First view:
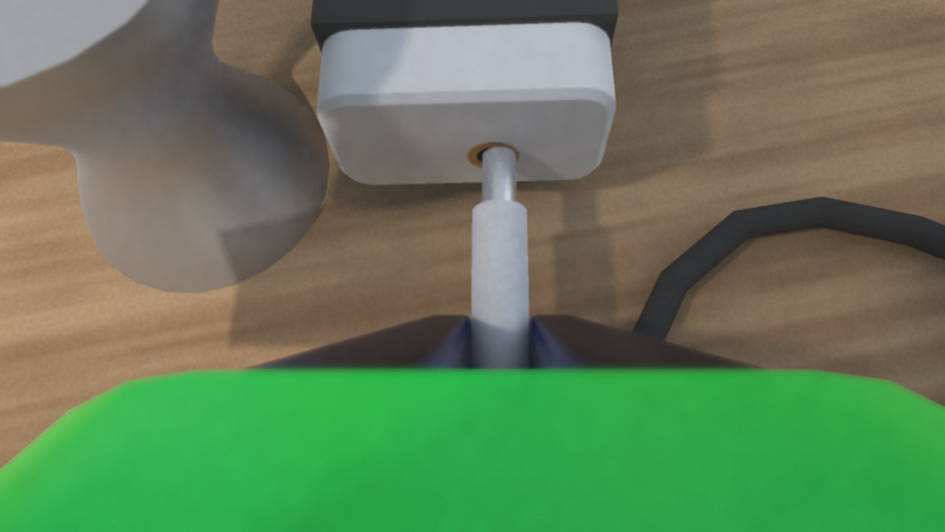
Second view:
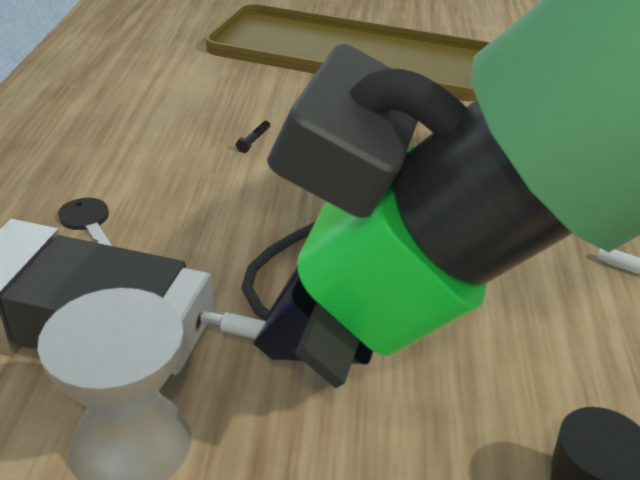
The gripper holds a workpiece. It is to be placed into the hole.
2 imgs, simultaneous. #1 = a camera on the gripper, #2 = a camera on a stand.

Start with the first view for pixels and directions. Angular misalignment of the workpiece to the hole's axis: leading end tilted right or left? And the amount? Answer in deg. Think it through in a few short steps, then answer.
Leading end at [499, 151]
30 mm back along its center line: [500, 327]
If it were straight, that would be at [503, 327]
The difference has a component of 3.1 px left
At about 6.71 px/mm, that's 3.1 / 6.71 = 0.5 mm
Its rear end leans asin(0.5 / 30) = 1° that way, so its leading end points right
=> right, 1 degree
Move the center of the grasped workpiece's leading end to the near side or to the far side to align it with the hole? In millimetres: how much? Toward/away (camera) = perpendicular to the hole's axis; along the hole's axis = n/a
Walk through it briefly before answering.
The first view: leading end at [499, 151], hole at [493, 155]
The second view: leading end at [201, 316], hole at [198, 322]
Let g be the gap along the axis, d the offset away from the first view's camera, and s the offset to the right in the first view
s ≈ 1.0 mm
In the first view it looks -0.7 mm out along the axis: 0.86 g + 0.51 d = -0.7
In the second view it looks -2.8 mm across the axis (down is positive): 0.69 d - 0.73 s = -2.8
Solving: g = 1.0 mm, d = -3.0 mm
=> far side, 3.0 mm
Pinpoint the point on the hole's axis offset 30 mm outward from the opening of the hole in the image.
[496, 326]
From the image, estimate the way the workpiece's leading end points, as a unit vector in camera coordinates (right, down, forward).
[0.01, -0.93, 0.36]
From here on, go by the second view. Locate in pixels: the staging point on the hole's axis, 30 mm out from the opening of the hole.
[261, 335]
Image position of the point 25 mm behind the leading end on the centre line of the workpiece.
[253, 328]
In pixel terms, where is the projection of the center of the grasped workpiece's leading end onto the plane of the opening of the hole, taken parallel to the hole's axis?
[199, 315]
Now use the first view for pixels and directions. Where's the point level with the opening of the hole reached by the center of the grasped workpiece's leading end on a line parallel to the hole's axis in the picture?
[498, 146]
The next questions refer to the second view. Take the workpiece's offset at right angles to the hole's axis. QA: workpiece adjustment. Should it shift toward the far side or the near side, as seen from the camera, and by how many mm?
Far side, 1.5 mm
